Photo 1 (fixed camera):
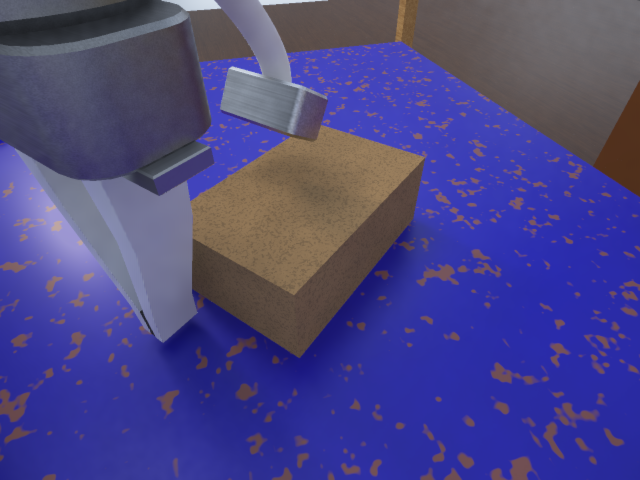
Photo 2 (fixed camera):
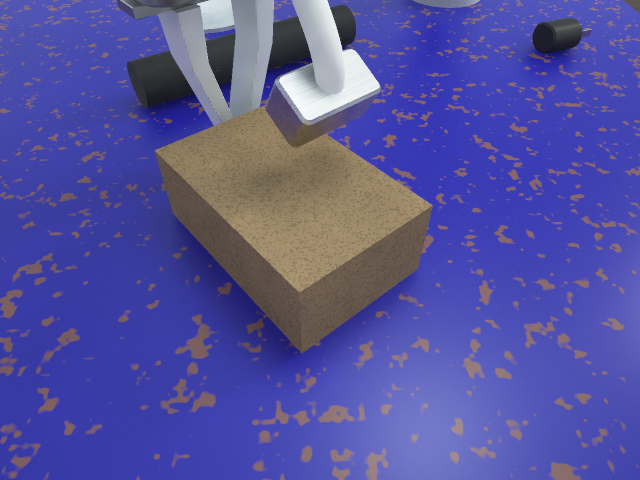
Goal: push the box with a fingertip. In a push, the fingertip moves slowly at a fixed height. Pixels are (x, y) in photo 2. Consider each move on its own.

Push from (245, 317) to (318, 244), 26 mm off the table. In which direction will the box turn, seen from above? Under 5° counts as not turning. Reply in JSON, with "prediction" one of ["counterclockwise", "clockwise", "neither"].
{"prediction": "counterclockwise"}

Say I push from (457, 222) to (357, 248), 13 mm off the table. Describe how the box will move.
It slides, and turns clockwise by about 20° (seen from above).

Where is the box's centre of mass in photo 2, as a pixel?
(287, 210)

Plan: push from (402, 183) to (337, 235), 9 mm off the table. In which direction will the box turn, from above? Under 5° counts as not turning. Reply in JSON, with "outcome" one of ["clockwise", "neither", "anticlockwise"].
{"outcome": "clockwise"}

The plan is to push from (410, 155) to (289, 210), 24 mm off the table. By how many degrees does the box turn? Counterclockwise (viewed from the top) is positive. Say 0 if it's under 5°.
0

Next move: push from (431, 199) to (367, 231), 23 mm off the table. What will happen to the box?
It slides, and turns clockwise by about 15° (seen from above).

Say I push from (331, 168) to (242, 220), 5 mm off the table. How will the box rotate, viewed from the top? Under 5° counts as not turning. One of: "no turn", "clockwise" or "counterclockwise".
counterclockwise

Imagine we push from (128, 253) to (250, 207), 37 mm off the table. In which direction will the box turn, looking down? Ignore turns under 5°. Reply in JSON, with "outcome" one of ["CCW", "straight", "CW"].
{"outcome": "straight"}

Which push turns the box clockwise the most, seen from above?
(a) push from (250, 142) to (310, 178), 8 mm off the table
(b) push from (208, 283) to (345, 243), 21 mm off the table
(a)

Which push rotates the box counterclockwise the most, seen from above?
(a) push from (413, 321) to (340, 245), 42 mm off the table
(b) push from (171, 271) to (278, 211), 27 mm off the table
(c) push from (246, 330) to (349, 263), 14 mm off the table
(c)
